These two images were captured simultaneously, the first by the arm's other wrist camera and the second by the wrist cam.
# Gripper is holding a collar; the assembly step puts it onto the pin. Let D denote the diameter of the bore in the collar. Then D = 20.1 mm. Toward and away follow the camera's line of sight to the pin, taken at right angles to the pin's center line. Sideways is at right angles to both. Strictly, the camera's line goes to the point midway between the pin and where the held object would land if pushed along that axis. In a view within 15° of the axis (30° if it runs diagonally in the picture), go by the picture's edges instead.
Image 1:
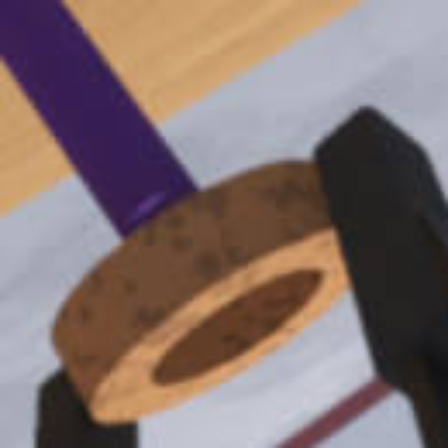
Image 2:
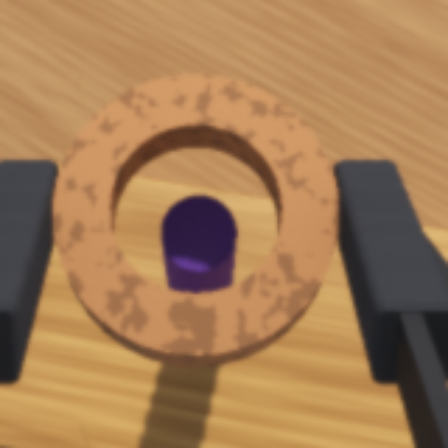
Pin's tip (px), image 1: [159, 213]
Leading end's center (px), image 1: [190, 259]
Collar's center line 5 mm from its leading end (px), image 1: [218, 300]
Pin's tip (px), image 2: [199, 232]
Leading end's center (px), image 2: [196, 225]
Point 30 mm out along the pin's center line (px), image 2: [197, 153]
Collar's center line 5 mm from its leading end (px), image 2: [196, 214]
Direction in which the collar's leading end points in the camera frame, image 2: [0.00, 0.48, 0.88]
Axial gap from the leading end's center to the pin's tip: 6.3 mm
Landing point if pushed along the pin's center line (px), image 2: [196, 239]
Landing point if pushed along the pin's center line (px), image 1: [157, 211]

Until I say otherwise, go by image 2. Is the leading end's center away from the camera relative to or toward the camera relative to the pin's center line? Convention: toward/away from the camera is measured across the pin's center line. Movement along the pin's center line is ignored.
Toward
